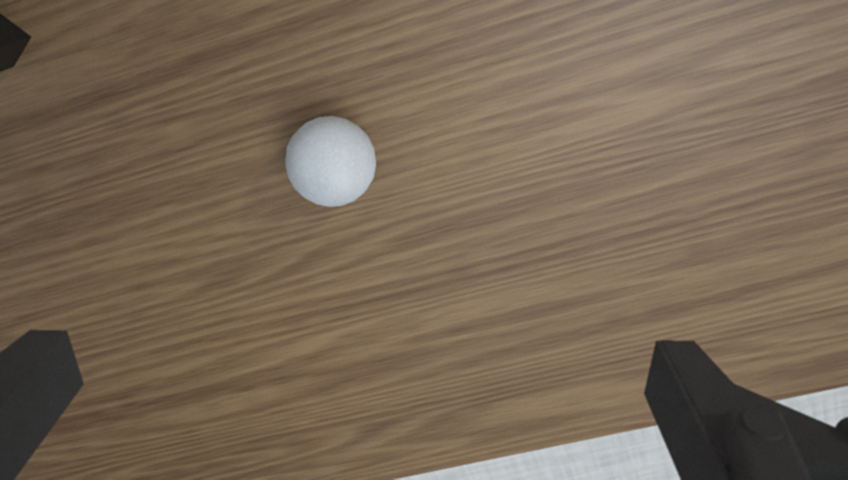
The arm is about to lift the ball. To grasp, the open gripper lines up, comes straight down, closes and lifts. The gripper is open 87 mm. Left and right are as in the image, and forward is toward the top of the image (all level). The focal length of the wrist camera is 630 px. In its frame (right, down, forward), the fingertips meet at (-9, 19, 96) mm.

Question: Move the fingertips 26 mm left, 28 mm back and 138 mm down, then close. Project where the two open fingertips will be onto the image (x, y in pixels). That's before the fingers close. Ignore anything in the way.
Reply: (214, 177) and (451, 180)

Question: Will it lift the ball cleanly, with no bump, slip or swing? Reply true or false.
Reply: true

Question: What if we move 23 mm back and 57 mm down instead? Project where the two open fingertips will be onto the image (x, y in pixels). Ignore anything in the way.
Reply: (214, 284) and (564, 289)

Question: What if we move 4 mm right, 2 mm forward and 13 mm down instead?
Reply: (135, 301) and (651, 309)

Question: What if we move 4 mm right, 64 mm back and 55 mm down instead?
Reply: (250, 414) and (565, 420)

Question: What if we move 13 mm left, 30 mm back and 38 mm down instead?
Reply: (135, 358) and (517, 364)
